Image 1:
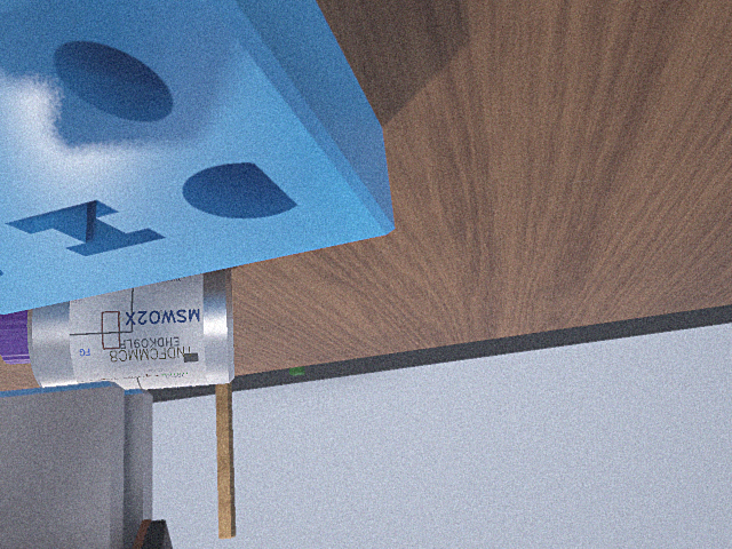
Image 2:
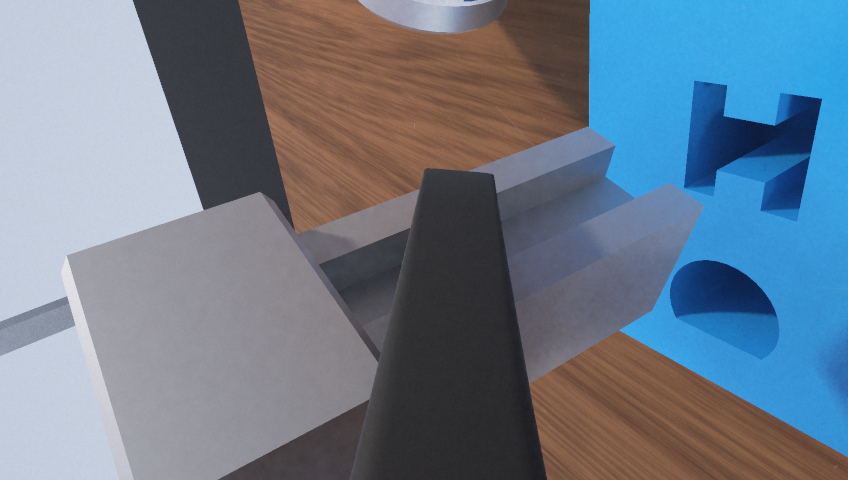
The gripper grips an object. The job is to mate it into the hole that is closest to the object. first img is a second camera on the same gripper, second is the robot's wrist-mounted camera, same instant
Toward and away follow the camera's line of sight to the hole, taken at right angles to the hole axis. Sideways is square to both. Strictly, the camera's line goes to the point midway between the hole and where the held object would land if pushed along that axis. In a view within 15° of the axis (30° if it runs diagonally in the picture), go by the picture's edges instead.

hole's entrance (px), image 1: (90, 231)
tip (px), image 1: (78, 390)
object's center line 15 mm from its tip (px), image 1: (75, 476)
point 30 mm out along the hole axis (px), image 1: (82, 380)
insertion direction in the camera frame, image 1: [-0.10, -0.94, 0.31]
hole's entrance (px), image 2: (744, 149)
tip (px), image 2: (626, 216)
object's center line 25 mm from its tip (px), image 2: (490, 281)
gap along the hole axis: 32.0 mm
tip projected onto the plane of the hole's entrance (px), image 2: (749, 150)
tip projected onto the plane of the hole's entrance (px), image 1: (86, 229)

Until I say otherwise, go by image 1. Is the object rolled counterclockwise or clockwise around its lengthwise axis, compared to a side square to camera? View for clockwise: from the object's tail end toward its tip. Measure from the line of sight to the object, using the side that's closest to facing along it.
counterclockwise

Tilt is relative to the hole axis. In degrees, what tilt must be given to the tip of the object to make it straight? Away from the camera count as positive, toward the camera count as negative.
+2°

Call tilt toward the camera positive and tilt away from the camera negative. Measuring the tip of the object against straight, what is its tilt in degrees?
+2°

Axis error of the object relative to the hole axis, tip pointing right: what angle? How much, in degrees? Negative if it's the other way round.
-1

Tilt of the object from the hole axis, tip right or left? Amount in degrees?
1 degree left

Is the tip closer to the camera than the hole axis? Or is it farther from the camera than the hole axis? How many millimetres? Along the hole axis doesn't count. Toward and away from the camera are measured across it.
0.8 mm closer

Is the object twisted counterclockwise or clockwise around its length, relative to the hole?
clockwise

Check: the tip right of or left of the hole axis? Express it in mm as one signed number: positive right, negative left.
-0.7

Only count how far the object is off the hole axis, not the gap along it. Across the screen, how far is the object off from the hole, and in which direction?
0.7 mm to the left

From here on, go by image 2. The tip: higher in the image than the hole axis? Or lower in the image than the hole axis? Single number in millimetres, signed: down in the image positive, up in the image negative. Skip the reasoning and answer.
0.7

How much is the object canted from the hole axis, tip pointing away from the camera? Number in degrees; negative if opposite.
-1

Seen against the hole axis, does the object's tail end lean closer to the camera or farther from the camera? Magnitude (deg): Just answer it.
1 degree farther
